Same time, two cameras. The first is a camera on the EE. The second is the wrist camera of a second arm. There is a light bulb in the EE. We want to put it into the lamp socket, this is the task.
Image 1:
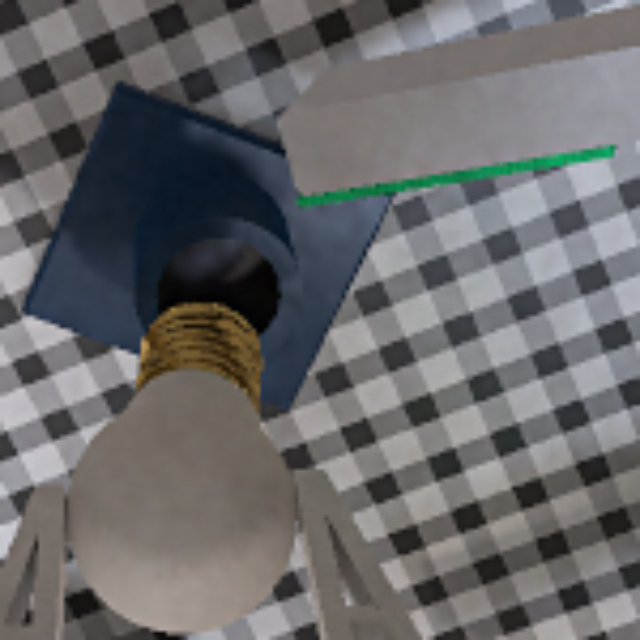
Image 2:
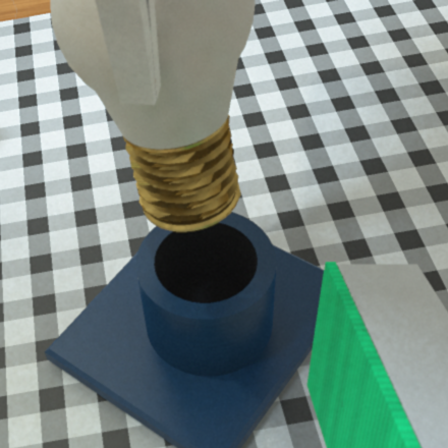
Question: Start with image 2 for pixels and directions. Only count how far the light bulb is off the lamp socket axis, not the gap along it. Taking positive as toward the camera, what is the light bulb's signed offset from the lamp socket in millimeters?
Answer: -3 mm

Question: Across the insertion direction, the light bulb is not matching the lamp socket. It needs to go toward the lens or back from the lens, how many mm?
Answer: Toward the lens, 3 mm.

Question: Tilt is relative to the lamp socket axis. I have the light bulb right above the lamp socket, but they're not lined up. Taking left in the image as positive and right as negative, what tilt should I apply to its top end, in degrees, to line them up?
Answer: -6°

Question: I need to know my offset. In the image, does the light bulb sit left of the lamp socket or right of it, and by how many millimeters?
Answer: Left of it, 2 mm

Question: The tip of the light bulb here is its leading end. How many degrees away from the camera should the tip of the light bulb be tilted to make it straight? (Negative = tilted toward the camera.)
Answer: 9°

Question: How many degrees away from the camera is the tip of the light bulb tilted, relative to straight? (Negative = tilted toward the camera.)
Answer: -9°

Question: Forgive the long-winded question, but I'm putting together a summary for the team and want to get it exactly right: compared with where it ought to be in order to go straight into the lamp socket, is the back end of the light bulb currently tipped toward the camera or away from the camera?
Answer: Away
